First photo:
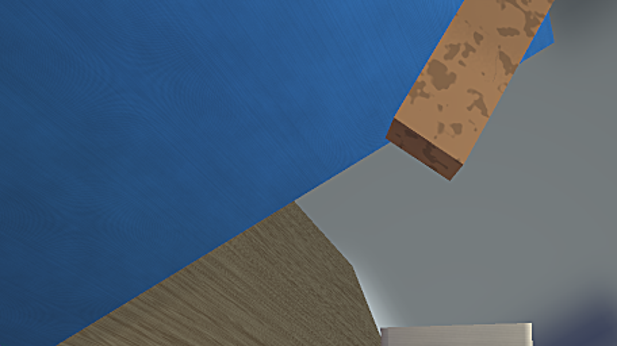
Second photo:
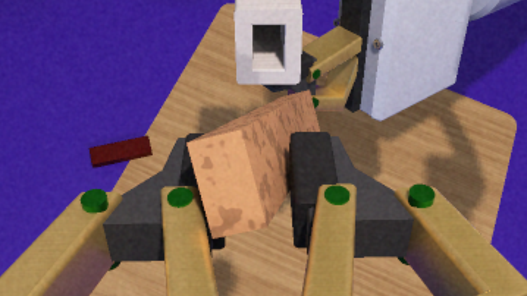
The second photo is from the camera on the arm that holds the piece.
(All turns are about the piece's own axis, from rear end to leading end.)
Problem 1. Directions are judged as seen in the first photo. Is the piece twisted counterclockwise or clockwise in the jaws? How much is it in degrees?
clockwise, 14 deg
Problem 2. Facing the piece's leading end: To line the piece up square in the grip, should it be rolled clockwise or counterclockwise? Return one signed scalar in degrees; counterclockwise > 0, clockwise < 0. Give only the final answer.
14
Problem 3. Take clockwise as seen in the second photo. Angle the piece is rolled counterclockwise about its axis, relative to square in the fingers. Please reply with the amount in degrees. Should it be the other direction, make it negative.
14
